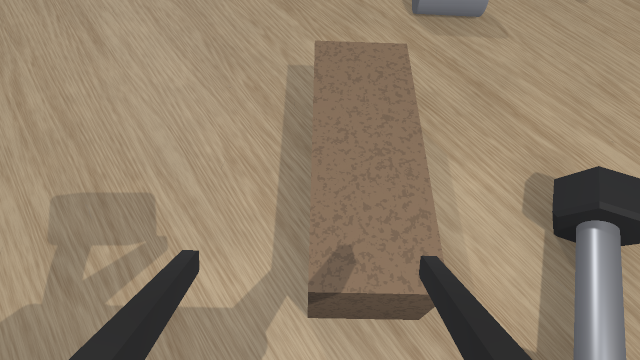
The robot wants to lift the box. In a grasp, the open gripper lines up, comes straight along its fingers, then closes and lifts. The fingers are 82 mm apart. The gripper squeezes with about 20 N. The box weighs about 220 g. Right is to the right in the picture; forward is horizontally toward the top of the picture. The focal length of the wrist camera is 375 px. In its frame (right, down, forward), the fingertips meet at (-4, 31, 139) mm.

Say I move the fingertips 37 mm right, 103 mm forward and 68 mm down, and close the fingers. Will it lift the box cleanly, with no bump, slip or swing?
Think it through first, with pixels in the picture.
Open fingertips: (305, 148) and (426, 151)
Their height above the table: 51 mm
Way in: clear.
The fingers overlap it by 20 mm from their tips.
Width at the pads: 72 mm
Once gripped, the pads press on it head-on.
Weight: about 220 g
Center of mass: (362, 167)
The pads can hold that.
Answer: Yes
